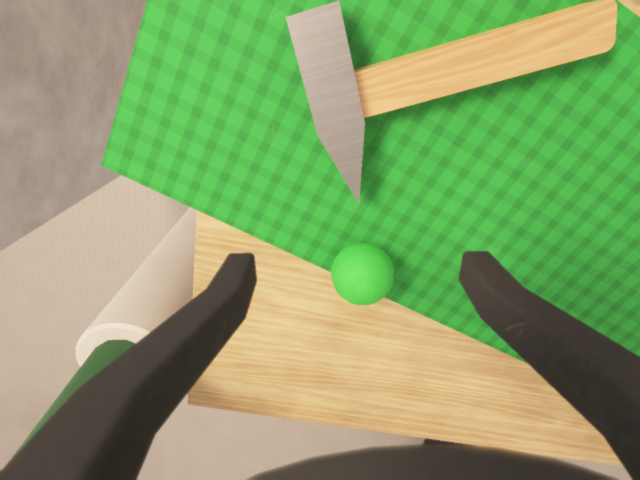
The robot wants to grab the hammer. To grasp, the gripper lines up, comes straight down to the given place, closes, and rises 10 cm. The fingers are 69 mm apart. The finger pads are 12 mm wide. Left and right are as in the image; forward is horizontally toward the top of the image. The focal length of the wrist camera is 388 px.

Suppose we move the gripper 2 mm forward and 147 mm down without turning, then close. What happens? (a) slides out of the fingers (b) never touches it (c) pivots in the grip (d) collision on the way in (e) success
c

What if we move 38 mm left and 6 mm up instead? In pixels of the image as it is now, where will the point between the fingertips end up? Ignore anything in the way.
(240, 276)

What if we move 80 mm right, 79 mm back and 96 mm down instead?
(465, 298)

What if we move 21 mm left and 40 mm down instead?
(302, 220)

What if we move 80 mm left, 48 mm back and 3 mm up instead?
(148, 376)

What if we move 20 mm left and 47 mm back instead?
(301, 371)

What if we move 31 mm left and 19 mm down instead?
(273, 241)

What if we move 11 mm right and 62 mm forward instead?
(409, 65)

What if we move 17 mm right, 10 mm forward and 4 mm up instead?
(414, 247)
